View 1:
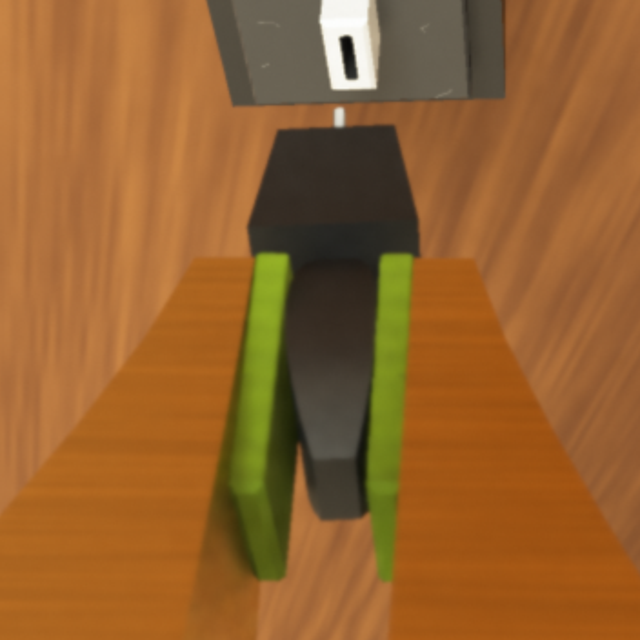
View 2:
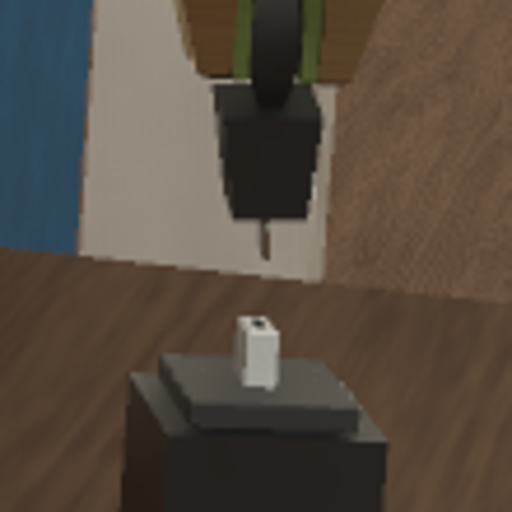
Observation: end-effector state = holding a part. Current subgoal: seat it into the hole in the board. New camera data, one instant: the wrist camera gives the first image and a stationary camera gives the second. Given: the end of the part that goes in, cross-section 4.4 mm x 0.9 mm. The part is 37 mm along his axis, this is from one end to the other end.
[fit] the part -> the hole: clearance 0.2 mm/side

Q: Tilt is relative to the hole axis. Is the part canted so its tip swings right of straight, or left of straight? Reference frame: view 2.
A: Right

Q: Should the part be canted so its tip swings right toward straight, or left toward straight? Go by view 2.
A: Left

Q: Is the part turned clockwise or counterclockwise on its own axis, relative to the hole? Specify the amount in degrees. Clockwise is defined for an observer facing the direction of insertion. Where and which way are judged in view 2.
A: 3° clockwise

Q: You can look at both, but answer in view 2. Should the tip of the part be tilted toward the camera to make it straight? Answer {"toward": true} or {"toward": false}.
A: {"toward": true}

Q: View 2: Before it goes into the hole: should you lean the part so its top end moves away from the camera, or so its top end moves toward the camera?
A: away

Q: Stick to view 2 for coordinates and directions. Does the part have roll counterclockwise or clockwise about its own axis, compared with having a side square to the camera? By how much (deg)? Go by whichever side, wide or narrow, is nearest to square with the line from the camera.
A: Can't tell exactly from this view: somewhere between 21° clockwise and 35° counterclockwise. I'd look again from closer, or from another side.
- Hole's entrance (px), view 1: (348, 58)
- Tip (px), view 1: (341, 131)
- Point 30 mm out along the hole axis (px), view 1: (322, 351)
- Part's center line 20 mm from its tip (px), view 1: (339, 301)
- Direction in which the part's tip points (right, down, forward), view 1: [-0.05, -0.72, 0.69]
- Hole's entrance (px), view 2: (258, 323)
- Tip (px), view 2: (264, 253)
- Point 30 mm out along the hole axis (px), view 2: (277, 71)
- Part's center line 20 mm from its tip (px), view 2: (267, 91)
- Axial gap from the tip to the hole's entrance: 0.0084 m
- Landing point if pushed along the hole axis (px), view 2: (259, 323)
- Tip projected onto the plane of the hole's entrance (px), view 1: (347, 58)
